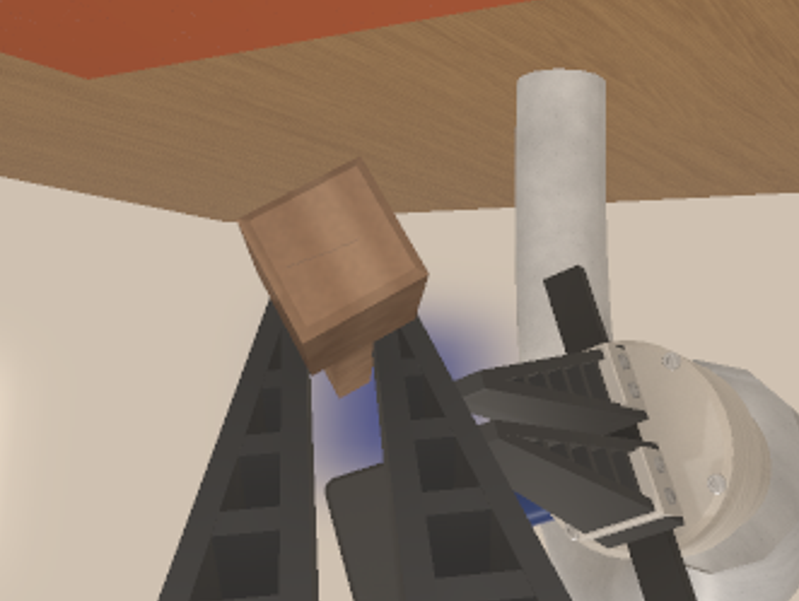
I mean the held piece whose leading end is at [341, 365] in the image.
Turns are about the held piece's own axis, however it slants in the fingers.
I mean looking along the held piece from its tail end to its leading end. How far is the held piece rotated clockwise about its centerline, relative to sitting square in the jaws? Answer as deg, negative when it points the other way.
-24
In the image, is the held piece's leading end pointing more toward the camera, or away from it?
Away
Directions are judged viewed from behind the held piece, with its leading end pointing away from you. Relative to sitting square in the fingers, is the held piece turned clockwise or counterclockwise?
Counterclockwise
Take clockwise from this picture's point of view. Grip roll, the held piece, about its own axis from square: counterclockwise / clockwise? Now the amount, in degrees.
Counterclockwise, 24 degrees
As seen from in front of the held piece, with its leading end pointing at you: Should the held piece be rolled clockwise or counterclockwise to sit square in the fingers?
Counterclockwise
